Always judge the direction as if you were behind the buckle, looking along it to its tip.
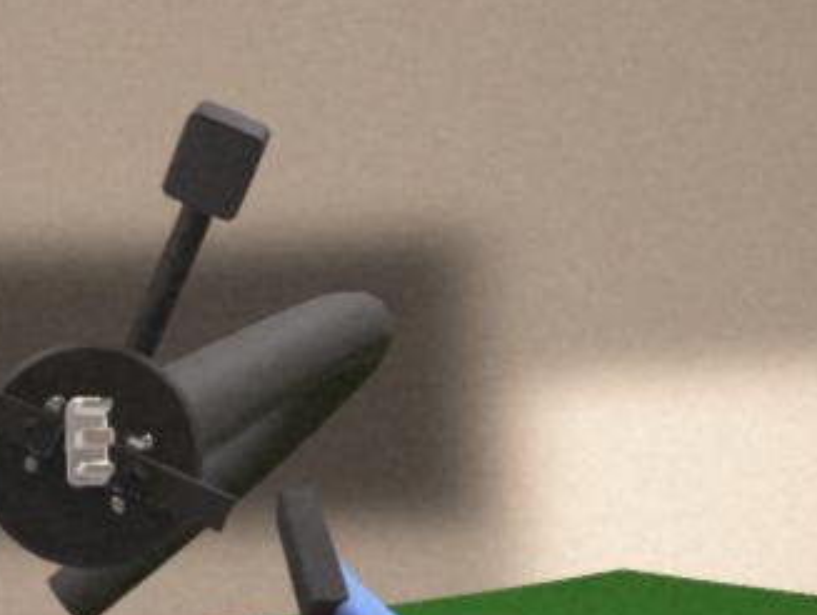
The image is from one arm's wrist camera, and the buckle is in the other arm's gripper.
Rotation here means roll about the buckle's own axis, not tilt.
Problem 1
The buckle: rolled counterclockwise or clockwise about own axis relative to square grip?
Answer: clockwise
